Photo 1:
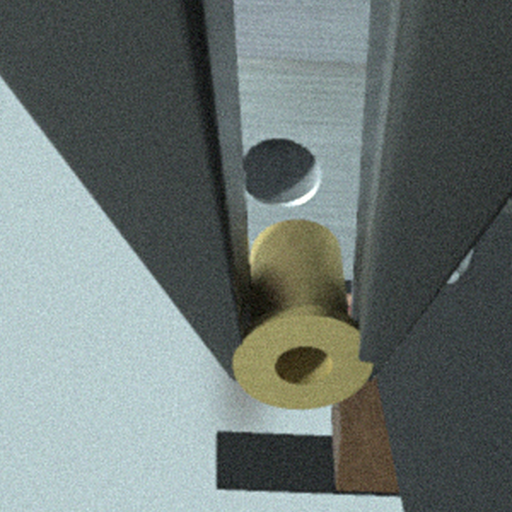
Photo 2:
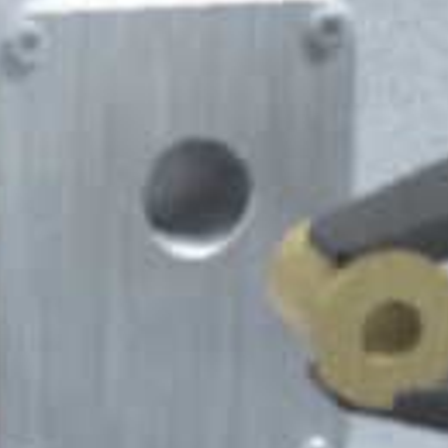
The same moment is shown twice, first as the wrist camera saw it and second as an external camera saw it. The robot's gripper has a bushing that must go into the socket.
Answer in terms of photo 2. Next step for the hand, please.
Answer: Swing the bushing's rear end 4° left and 4° up in the image, pivoting on its tip. Shift the bushing 0.0079 m left and 0.0036 m up in the image. Then push it straight in.
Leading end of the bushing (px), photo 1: [295, 256]
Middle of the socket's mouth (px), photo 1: [280, 173]
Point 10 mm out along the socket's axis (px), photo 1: [278, 206]
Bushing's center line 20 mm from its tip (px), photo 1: [301, 343]
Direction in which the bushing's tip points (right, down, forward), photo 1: [-0.05, -0.77, 0.64]
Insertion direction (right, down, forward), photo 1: [0.02, -0.81, 0.59]
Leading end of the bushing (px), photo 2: [321, 273]
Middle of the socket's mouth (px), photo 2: [198, 195]
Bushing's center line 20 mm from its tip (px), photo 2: [378, 320]
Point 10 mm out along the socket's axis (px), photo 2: [218, 212]
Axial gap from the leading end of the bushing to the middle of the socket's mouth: 0.0316 m
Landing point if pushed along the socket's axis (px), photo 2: [252, 218]
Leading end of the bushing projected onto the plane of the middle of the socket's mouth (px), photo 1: [300, 140]
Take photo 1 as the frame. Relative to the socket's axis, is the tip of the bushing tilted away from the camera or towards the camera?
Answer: Away
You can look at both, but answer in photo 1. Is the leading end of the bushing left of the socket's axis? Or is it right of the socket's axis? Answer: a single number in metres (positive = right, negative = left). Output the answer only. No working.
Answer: 0.0036
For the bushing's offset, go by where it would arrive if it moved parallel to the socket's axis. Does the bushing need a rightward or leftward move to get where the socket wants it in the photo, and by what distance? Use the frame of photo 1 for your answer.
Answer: Leftward, 3.6 mm
